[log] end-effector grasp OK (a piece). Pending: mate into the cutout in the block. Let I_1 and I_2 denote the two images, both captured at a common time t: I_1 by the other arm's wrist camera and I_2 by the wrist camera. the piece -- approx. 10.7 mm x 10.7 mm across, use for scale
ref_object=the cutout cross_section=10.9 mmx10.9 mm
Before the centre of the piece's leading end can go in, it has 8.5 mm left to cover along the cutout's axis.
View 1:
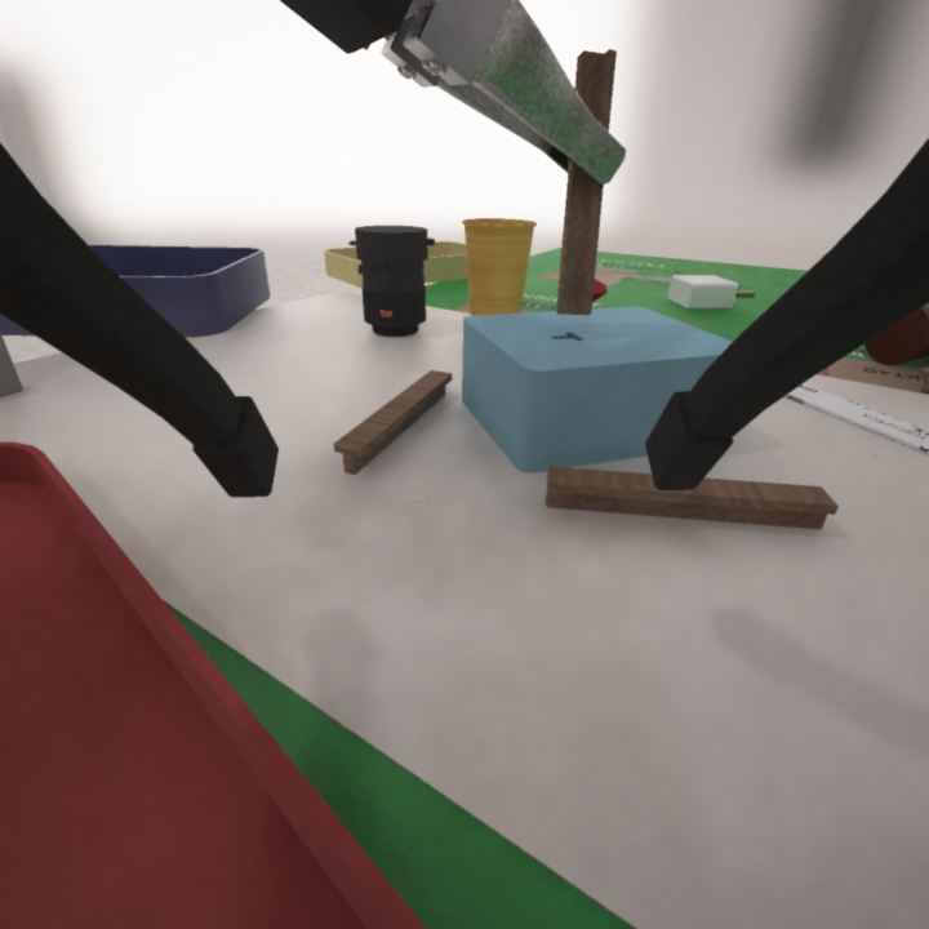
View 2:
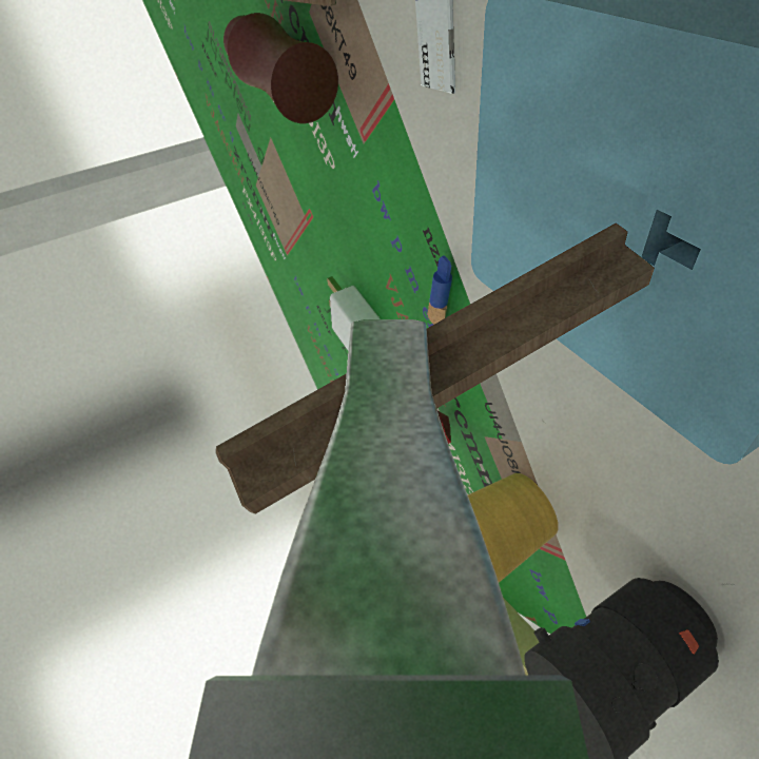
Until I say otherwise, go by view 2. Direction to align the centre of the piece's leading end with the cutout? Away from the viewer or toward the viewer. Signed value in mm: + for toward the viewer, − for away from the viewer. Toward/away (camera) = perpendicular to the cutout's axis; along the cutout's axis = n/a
1

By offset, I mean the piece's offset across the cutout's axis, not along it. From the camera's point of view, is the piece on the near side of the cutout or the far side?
The far side.

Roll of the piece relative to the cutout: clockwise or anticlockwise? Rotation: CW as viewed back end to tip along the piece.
clockwise

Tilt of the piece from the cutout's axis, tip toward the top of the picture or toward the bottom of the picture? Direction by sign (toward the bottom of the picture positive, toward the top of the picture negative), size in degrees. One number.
-4

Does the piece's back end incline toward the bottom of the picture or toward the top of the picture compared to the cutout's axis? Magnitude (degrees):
4 degrees down

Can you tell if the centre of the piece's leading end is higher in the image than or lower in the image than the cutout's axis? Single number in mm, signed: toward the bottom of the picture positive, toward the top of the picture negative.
-1

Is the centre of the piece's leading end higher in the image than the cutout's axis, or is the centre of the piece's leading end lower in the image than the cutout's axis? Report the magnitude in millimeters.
1 mm higher

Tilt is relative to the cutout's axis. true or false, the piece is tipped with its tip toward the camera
true

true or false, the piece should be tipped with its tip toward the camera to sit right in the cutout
false
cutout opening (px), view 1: (565, 337)
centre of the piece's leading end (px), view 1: (571, 314)
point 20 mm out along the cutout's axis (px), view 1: (571, 283)
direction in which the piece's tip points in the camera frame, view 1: [-0.03, 0.96, 0.29]
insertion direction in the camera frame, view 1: [-0.02, 0.88, 0.48]
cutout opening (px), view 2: (671, 246)
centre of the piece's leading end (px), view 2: (633, 258)
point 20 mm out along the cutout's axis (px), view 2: (595, 283)
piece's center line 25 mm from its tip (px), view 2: (523, 321)
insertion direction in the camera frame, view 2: [0.85, -0.41, 0.32]
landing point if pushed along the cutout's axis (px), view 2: (664, 243)
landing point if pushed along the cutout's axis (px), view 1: (569, 336)
